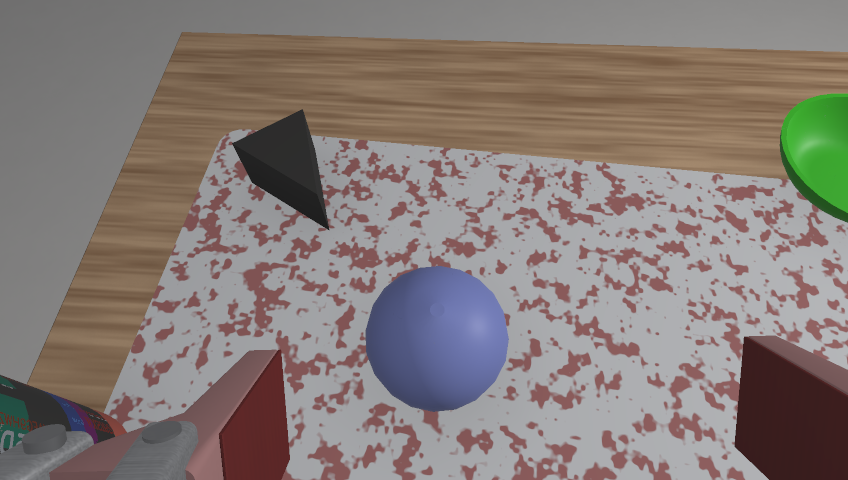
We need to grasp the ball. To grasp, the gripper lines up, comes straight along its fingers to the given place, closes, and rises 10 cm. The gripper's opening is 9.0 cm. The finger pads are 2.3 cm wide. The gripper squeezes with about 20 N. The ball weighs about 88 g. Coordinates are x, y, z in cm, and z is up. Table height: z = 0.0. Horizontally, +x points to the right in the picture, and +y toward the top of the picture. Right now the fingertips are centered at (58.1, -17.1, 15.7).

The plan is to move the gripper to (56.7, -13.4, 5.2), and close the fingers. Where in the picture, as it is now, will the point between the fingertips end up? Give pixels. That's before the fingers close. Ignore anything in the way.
(435, 364)

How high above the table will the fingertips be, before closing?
5.2 cm

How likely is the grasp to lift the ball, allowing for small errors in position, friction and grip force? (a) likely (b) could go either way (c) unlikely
c
